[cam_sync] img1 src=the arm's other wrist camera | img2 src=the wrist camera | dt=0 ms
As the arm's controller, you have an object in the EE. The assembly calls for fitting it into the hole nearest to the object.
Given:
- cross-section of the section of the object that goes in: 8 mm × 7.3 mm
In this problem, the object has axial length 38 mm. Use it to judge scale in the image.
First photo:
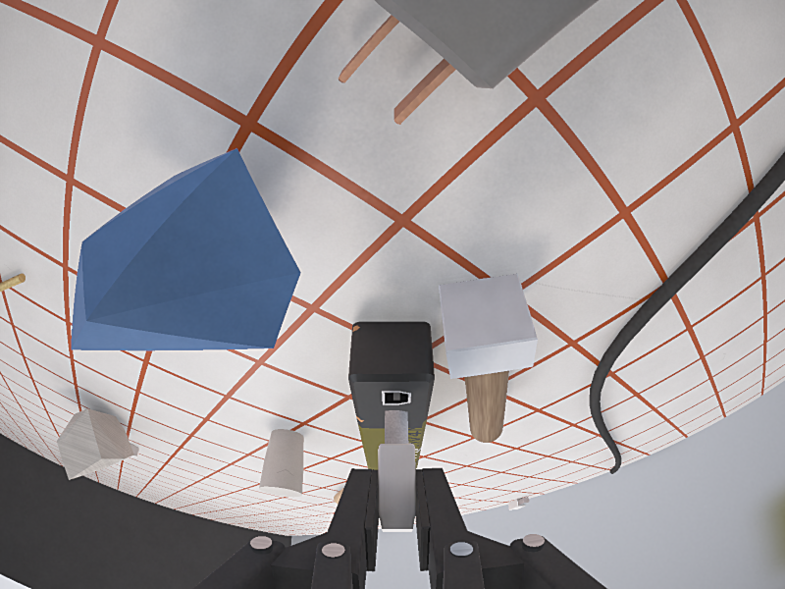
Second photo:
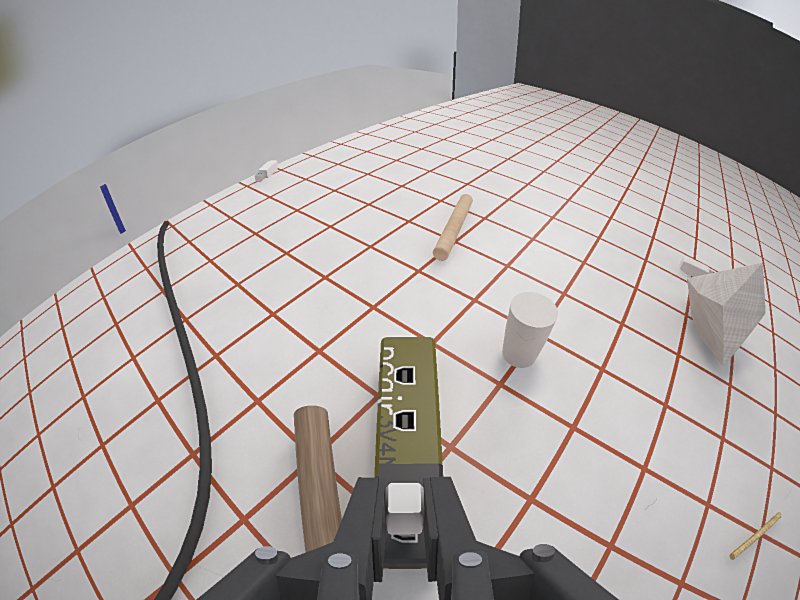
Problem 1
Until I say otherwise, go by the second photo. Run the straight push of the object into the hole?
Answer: Yes. It's lined up and straight, so guide it straight in.
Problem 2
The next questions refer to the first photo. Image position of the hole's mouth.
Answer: [396, 398]
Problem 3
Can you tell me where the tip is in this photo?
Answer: [396, 414]
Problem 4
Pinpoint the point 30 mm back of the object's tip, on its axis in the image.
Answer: [397, 504]
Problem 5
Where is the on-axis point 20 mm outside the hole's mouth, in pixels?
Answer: [397, 454]
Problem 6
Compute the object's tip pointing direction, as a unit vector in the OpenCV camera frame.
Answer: [0.00, -0.74, 0.67]
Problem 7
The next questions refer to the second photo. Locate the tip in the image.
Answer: [404, 526]
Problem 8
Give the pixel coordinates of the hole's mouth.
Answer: [404, 529]
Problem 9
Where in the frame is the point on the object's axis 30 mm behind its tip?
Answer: [404, 505]
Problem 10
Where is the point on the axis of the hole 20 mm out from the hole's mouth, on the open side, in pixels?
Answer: [404, 517]
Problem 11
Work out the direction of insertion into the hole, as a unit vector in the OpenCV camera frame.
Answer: [0.01, 0.72, 0.69]
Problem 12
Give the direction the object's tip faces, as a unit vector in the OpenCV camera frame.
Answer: [0.01, 0.72, 0.69]
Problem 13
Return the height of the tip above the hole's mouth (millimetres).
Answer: 6.3 mm
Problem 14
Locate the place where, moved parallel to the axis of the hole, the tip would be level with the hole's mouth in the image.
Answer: [404, 529]
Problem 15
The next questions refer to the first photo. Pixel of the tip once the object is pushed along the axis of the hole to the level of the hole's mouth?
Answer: [396, 398]
